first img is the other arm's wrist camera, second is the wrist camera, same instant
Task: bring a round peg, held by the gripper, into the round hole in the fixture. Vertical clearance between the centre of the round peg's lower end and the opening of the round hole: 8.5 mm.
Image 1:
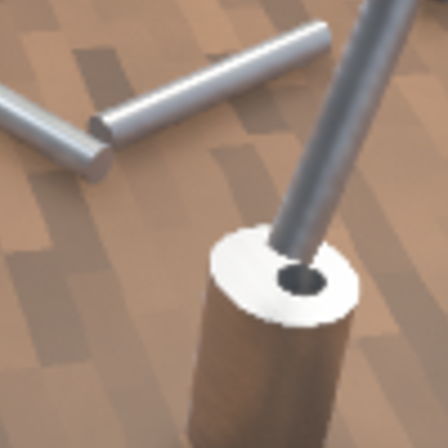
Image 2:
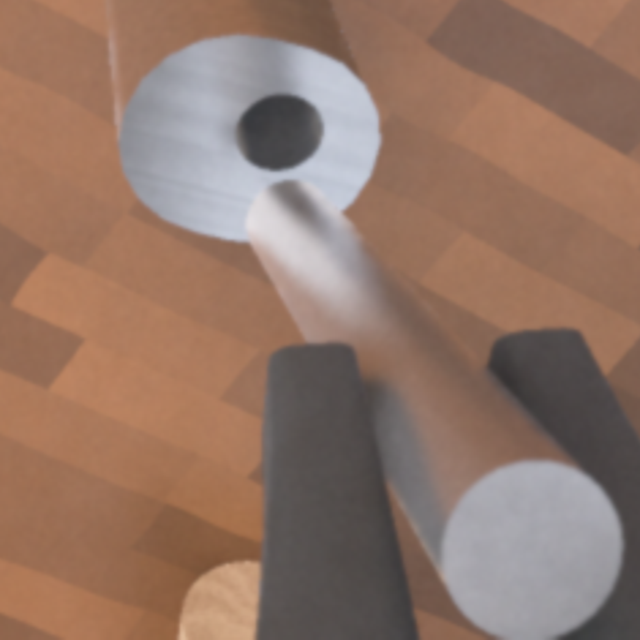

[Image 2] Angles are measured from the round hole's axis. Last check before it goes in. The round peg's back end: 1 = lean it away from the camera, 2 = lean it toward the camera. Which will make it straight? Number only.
1
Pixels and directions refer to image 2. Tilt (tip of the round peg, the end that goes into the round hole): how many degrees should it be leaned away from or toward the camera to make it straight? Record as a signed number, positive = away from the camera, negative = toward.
-22°
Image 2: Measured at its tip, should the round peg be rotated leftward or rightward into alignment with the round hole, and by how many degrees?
Rightward, 6°
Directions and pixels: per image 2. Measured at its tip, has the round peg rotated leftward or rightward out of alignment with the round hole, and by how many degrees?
Leftward, 6°
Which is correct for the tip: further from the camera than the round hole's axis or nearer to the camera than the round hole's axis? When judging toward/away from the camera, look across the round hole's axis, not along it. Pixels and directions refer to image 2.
further
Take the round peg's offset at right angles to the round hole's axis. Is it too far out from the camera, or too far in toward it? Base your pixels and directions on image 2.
Too far out from the camera, 5 mm.
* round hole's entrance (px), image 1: (301, 280)
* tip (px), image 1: (290, 251)
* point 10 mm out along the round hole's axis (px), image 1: (310, 232)
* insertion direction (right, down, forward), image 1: [-0.10, 0.72, 0.69]
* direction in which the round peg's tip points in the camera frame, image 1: [-0.34, 0.85, 0.41]
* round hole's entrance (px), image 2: (279, 133)
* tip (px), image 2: (291, 223)
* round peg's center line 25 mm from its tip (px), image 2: (341, 292)
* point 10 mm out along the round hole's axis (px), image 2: (295, 187)
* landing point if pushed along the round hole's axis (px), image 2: (277, 175)
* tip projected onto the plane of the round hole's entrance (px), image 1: (282, 292)
